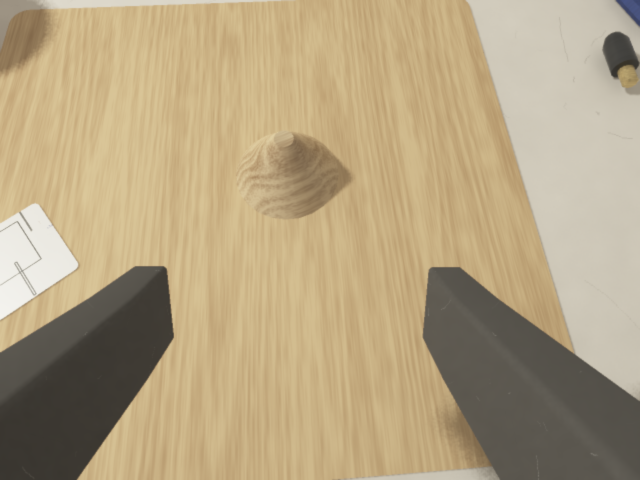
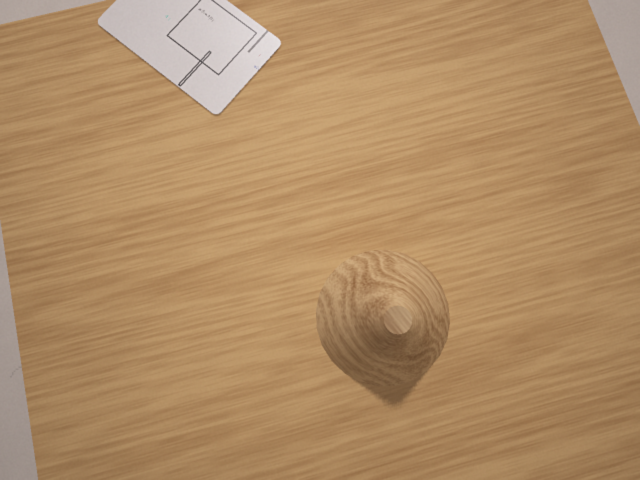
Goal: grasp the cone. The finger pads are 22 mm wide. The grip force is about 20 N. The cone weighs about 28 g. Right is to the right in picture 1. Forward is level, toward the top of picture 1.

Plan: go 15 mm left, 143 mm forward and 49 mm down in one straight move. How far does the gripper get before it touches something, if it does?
All the way
